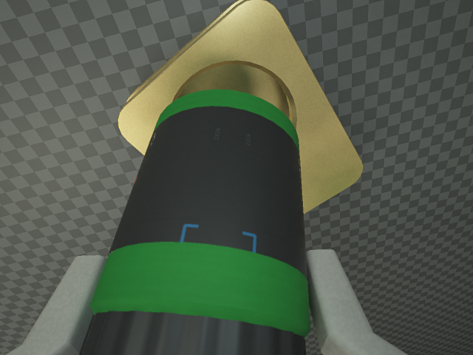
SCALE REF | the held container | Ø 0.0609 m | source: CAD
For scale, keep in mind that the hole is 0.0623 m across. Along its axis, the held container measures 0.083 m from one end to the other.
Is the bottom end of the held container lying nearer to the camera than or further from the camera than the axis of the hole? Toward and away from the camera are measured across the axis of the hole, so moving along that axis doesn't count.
nearer

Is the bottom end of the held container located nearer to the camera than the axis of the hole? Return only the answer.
yes

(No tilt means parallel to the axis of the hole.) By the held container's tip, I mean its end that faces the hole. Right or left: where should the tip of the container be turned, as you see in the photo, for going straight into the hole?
left

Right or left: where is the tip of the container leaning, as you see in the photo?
right

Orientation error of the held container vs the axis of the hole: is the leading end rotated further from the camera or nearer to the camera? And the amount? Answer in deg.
nearer, 18.8 deg

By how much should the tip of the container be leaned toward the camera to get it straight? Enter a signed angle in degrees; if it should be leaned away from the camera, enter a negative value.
-18.8°

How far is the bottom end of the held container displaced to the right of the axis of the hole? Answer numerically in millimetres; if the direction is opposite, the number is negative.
-4.8

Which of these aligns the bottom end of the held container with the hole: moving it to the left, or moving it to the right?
right
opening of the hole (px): (233, 129)
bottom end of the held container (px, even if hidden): (227, 144)
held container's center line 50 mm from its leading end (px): (210, 258)
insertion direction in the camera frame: [-0.12, -0.55, 0.83]
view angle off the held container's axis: 48.8 deg
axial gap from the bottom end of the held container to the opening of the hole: 22.9 mm
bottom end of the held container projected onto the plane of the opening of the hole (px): (222, 124)
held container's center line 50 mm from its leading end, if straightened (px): (243, 225)
